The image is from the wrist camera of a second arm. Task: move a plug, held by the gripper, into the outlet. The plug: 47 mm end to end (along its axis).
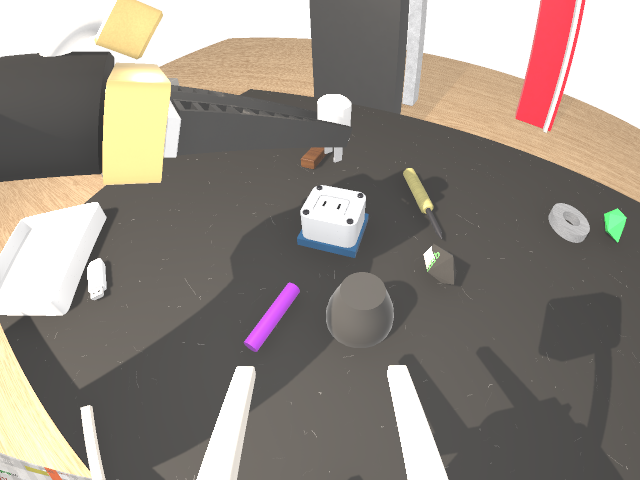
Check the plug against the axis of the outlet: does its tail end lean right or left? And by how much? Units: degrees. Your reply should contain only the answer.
Right, 2°
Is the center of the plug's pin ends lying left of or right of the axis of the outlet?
Right
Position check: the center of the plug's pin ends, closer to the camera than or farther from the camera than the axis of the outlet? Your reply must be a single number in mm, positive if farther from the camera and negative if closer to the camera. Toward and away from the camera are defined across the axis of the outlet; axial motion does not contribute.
-0.5
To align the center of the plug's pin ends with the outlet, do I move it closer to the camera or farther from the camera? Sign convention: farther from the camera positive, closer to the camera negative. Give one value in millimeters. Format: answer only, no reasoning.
0.5
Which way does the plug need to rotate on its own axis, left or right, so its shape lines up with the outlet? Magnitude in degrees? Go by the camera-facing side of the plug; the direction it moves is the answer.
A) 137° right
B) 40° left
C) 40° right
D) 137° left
C
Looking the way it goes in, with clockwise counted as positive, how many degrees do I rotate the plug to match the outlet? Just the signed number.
-40
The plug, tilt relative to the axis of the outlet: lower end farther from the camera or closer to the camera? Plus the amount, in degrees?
Farther, 4°
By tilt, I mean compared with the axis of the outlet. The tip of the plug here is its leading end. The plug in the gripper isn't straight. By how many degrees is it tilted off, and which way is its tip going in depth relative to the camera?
4°, tip away from the camera
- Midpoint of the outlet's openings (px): (331, 205)
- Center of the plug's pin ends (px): (333, 156)
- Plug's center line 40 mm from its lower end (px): (334, 109)
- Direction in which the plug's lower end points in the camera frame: [0.00, 0.63, 0.78]
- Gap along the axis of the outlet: 47.8 mm
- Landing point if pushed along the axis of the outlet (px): (333, 205)
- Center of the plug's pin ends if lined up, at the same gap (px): (330, 156)
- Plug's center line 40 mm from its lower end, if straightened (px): (332, 107)
